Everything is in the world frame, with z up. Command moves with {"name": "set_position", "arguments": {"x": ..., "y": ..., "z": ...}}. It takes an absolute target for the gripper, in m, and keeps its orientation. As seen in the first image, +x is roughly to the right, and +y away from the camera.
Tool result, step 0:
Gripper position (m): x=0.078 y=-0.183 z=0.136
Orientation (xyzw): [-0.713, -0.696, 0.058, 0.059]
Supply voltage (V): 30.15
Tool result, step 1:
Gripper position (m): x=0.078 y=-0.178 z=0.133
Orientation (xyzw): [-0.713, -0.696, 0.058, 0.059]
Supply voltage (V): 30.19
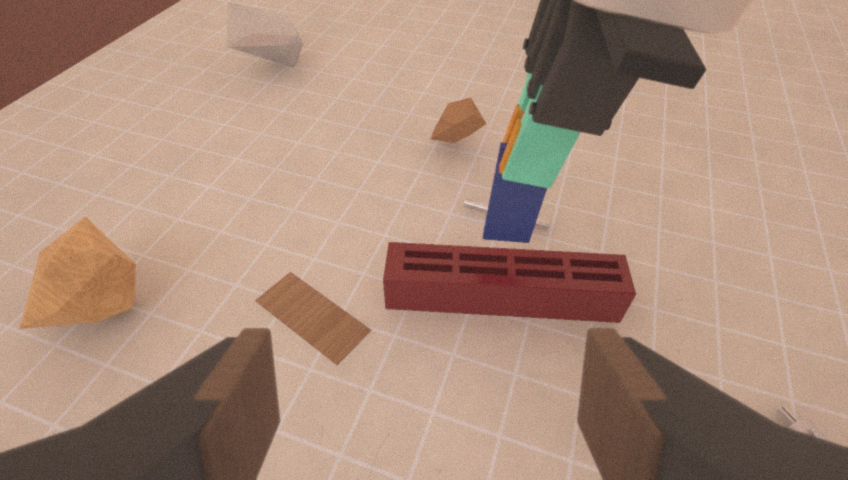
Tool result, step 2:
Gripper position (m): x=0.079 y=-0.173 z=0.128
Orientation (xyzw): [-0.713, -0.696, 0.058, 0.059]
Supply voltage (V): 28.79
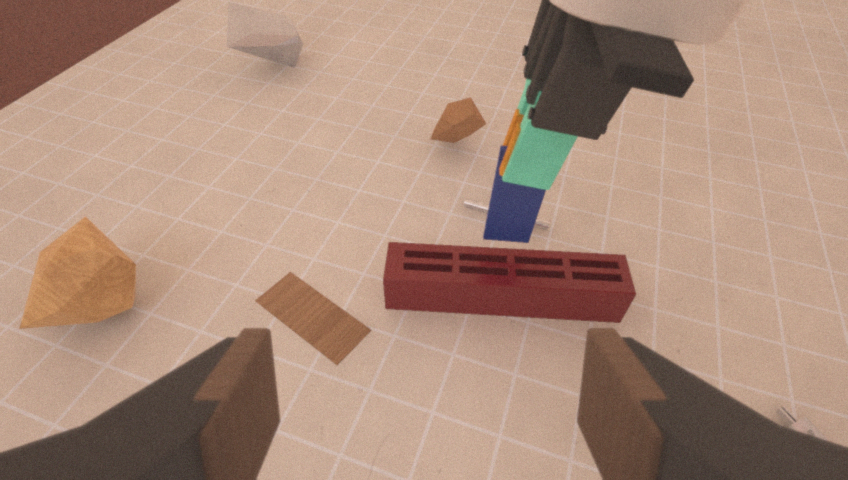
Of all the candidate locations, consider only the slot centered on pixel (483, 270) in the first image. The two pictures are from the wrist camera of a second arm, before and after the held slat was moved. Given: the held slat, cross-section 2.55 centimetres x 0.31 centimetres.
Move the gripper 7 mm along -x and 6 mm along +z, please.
{"name": "set_position", "arguments": {"x": 0.072, "y": -0.173, "z": 0.134}}
